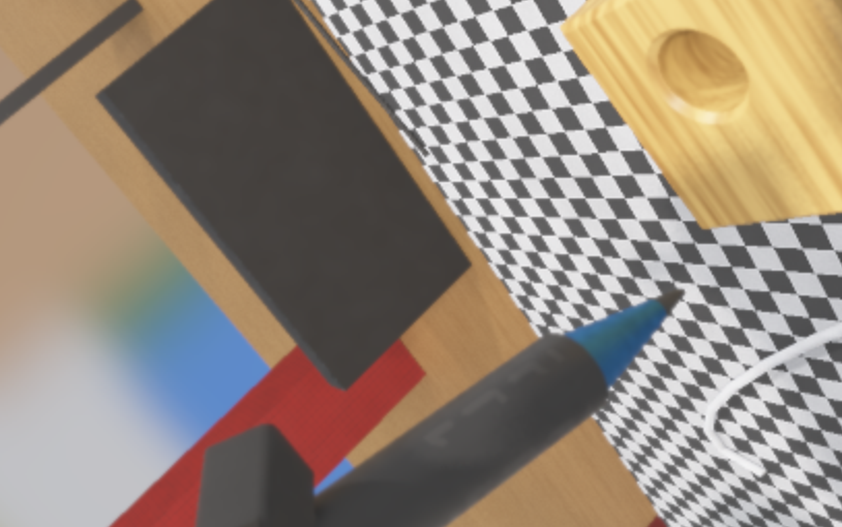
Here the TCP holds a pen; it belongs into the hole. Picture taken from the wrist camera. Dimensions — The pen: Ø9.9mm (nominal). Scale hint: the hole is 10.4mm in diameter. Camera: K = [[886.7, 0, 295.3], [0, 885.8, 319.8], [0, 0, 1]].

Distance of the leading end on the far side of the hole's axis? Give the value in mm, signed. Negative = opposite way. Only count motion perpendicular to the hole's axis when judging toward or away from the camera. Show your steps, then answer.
Leading end at [681, 291], hole at [696, 77]
Gap along the axis ≈ 11.0 mm
Pushed straight in, it lands at [738, 229]
Its miss has a component of 95.3 px to the far side
Scale that way ≈ 5.95 px/mm
Offset = 95.3 / 5.95 = 16.0 mm
=> 16.0
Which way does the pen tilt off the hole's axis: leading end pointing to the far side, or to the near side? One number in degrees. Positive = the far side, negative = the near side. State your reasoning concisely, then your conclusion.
If it were straight, the pen would be seen about 60° from end-on
It's seen about 50° from end-on
Its back end leans 60 - 50 = 10° to the near side, so its leading end points to the far side
=> 10
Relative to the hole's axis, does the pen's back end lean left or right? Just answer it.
left
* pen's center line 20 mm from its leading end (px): [560, 380]
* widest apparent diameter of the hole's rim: 100 px
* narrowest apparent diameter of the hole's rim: 70 px
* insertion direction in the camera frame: [0.70, -0.67, 0.22]
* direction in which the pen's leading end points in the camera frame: [0.80, -0.49, 0.33]
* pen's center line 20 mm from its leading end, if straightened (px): [572, 411]
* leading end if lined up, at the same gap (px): [632, 143]
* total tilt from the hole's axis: 14°
